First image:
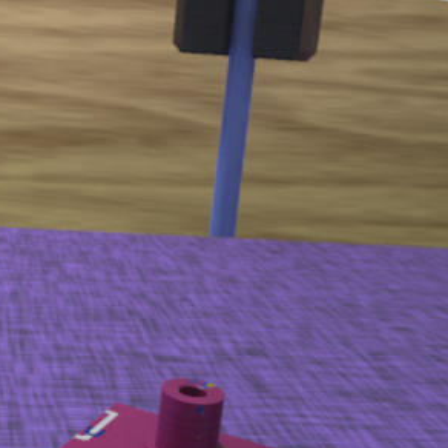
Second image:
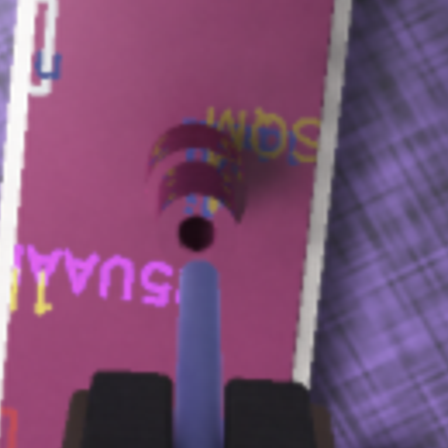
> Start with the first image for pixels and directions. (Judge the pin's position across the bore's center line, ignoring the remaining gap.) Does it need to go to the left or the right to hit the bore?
left
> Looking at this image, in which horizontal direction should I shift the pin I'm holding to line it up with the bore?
To the left.
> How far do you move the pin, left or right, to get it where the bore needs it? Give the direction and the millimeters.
1.7 mm left
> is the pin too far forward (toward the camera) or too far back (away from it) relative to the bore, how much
too far back, 9.2 mm
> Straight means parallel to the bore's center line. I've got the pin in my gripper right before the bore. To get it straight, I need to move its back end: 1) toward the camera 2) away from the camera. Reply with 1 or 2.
1
